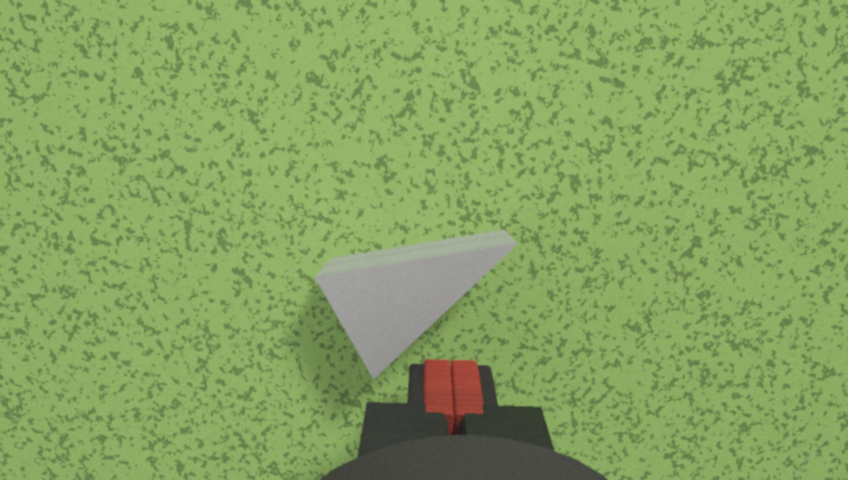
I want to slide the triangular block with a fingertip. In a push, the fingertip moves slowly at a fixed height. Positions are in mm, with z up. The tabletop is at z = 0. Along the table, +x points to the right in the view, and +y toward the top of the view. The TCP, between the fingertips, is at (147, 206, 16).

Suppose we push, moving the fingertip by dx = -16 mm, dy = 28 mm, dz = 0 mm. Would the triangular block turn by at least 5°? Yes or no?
Yes

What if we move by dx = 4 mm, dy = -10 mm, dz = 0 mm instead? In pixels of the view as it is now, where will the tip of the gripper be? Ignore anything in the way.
(461, 416)

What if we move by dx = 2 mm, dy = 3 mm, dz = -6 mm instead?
(454, 370)

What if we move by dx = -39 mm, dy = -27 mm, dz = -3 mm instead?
(332, 458)

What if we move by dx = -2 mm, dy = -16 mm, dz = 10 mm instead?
(441, 453)

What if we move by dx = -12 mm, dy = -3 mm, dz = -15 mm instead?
(413, 375)
